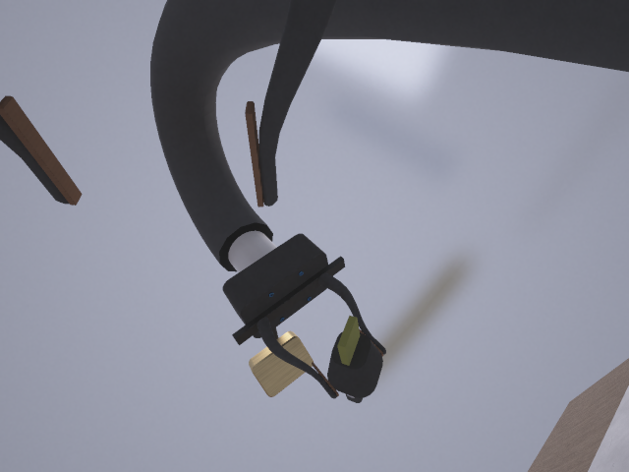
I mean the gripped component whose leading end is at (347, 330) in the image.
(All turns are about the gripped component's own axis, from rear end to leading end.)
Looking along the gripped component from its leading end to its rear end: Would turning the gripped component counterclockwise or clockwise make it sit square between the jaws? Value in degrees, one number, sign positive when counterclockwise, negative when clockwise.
-29
